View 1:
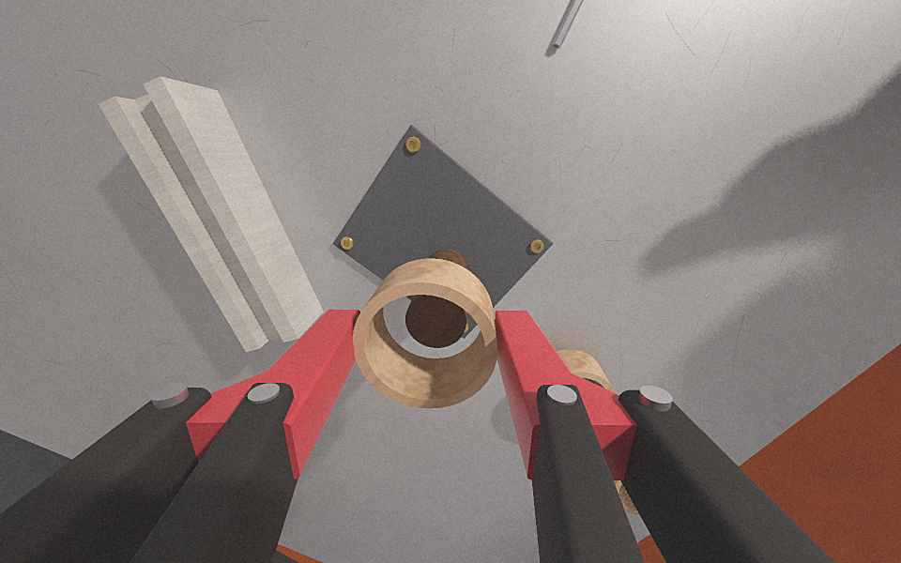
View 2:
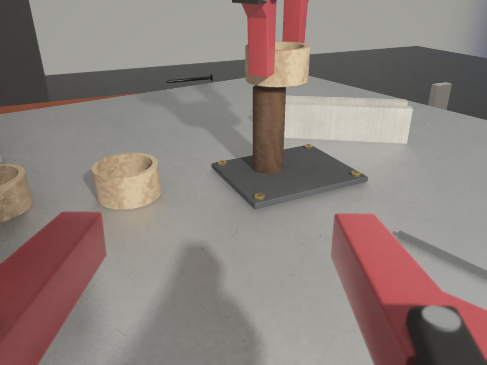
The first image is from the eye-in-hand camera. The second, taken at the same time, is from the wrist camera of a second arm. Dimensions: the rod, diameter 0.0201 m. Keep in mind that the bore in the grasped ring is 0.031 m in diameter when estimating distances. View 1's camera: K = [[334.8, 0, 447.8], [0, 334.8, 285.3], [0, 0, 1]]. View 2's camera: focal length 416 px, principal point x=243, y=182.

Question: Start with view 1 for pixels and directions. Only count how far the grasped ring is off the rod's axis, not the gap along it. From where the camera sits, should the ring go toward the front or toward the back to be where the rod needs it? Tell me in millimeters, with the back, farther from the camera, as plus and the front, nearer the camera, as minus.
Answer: +4 mm

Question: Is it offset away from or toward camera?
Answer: Toward
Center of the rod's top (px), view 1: x=435, y=321
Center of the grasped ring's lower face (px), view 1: x=432, y=315
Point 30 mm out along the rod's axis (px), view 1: x=423, y=379
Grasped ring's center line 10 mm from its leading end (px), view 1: x=428, y=331
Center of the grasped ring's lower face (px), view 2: x=276, y=80
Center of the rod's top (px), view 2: x=269, y=87
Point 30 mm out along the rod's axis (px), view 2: x=270, y=34
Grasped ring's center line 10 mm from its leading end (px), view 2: x=277, y=62
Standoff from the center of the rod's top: 5 mm
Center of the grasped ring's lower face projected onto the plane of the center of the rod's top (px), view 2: x=276, y=87
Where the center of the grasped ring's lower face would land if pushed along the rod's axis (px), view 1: x=434, y=309

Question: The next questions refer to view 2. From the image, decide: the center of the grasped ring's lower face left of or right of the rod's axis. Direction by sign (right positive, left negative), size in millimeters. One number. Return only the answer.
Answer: +4
